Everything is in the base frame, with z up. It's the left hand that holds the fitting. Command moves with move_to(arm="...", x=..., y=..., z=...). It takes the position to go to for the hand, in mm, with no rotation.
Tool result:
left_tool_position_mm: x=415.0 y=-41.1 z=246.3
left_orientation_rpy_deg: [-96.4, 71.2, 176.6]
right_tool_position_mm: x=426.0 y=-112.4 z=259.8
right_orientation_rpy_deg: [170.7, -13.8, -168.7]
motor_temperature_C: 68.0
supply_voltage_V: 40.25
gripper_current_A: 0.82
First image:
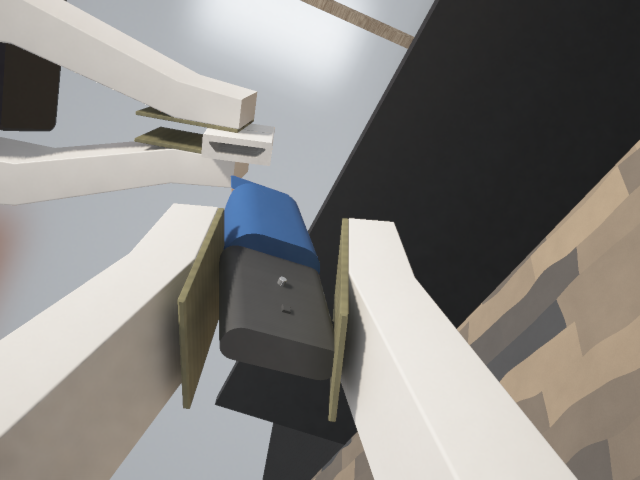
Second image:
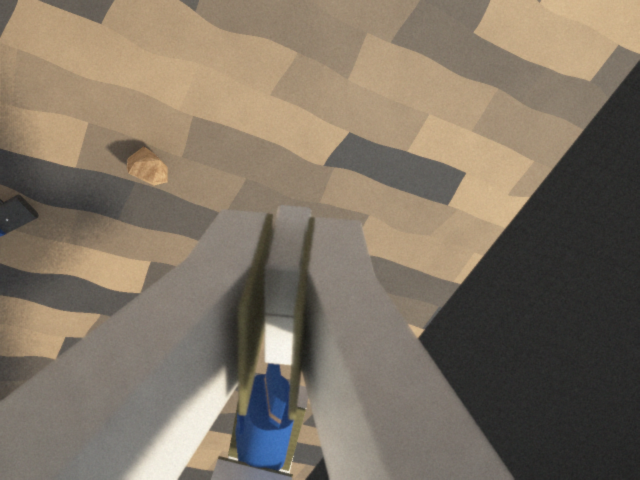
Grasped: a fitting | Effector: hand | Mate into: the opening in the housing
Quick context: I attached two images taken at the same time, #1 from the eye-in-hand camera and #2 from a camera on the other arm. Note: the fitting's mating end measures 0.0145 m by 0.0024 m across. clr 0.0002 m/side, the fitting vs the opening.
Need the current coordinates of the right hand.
x=426.0 y=-112.4 z=259.8

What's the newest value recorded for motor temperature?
68.0 C

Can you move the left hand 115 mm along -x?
move_to(arm="left", x=300.0, y=-41.1, z=246.3)
